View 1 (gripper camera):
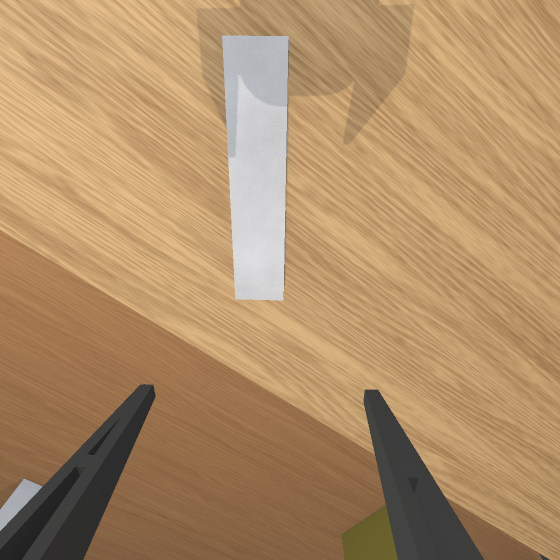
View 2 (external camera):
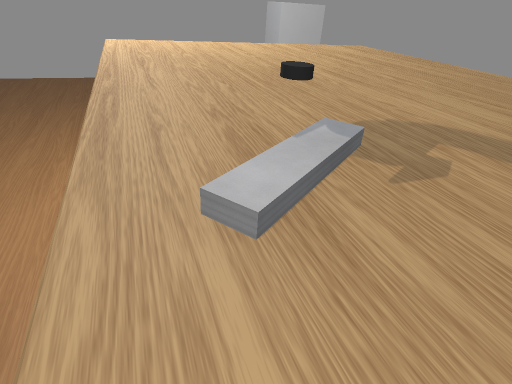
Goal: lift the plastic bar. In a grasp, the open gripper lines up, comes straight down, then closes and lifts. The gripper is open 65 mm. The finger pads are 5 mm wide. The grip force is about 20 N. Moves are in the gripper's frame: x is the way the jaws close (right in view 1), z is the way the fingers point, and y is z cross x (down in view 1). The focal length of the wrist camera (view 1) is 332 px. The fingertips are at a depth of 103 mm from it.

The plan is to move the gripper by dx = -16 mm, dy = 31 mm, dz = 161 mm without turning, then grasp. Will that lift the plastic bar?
Yes

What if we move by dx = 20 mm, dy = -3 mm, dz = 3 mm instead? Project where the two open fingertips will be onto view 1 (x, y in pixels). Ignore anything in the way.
(220, 376) and (429, 381)

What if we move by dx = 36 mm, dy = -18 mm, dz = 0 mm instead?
(266, 346) and (498, 350)
